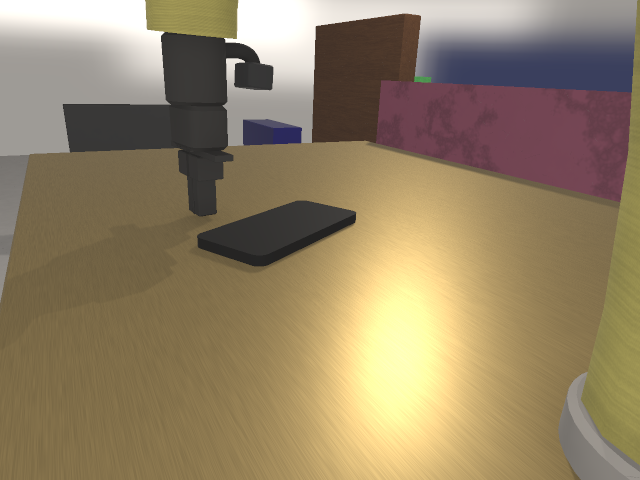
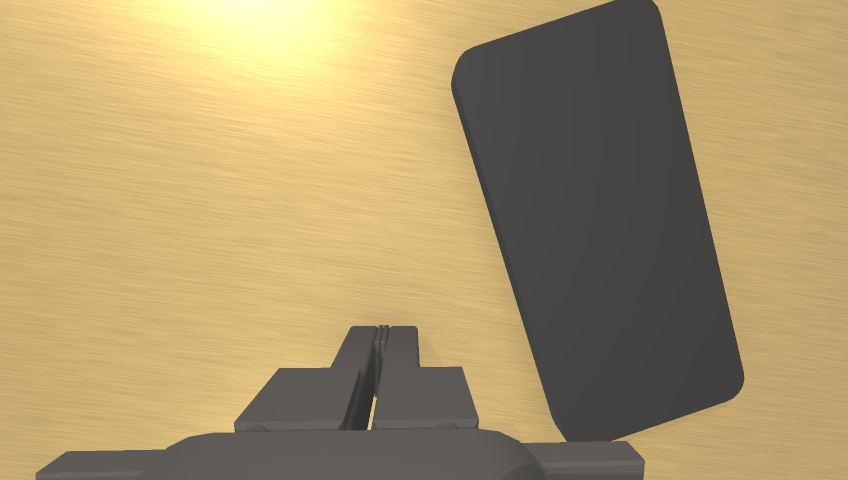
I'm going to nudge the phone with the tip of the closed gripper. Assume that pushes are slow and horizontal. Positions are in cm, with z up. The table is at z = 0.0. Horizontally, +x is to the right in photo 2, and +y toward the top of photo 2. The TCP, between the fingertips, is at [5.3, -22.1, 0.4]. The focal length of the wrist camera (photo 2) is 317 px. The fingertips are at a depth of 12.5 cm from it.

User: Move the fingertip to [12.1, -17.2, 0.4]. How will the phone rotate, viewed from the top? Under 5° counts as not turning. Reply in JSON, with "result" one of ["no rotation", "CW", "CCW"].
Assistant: {"result": "CW"}
